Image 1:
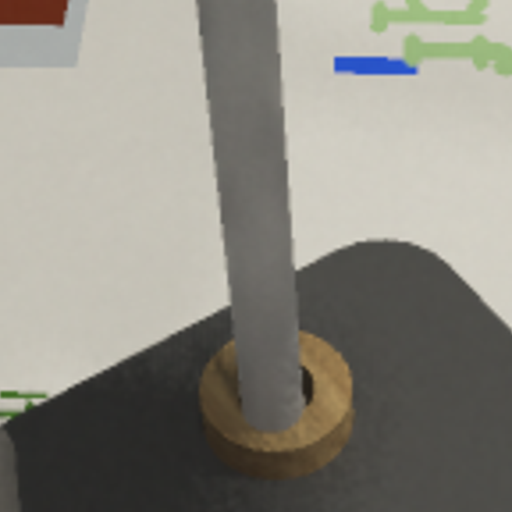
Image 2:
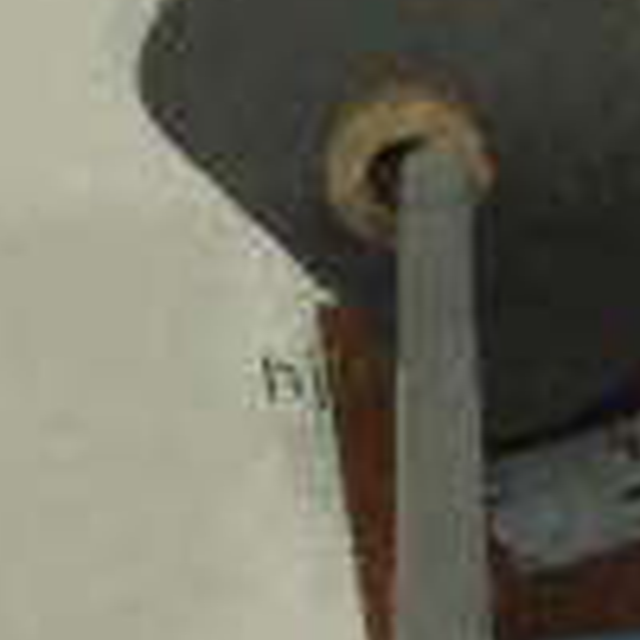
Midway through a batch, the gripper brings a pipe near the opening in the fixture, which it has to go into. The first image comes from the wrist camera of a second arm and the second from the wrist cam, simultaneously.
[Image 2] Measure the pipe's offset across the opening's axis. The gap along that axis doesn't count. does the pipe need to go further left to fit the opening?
yes
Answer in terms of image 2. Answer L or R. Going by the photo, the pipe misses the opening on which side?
R
